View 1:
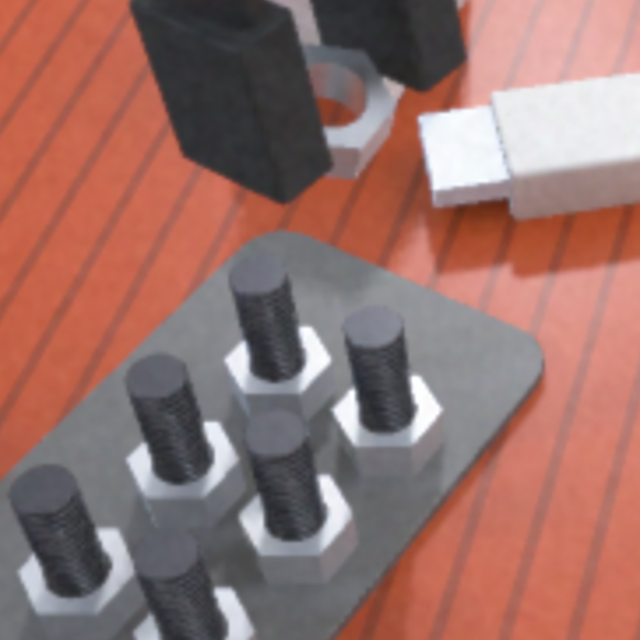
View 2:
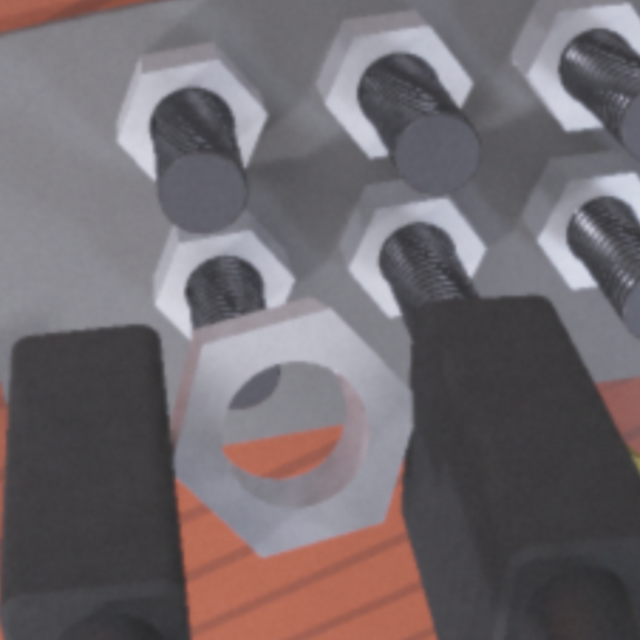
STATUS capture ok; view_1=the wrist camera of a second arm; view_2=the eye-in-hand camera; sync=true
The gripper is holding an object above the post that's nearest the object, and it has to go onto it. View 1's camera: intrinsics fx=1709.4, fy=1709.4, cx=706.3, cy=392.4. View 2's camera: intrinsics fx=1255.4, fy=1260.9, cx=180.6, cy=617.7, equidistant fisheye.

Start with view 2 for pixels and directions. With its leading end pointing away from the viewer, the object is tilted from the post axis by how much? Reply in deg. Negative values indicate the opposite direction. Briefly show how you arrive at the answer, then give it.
Leading end at (278, 412)
10 mm back along its center line: (299, 440)
If it were straight, that would be at (294, 488)
The difference has a component of 40.8 px toward the viewer
At about 11.69 px/mm, that's 40.8 / 11.69 = 3.5 mm
Its tail end leans asin(3.5 / 10) = 20° that way, so its leading end points away from the viewer
Answer: 20
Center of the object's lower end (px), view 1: (323, 128)
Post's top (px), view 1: (373, 325)
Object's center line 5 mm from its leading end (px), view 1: (326, 109)
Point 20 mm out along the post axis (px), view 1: (358, 238)
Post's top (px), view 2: (203, 194)
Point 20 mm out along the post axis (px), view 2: (216, 275)
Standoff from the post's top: 44.2 mm
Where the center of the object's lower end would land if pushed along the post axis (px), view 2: (232, 193)
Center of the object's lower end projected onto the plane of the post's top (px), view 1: (359, 336)

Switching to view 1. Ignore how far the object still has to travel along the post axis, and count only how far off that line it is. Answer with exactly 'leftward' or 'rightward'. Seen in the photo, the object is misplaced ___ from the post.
leftward
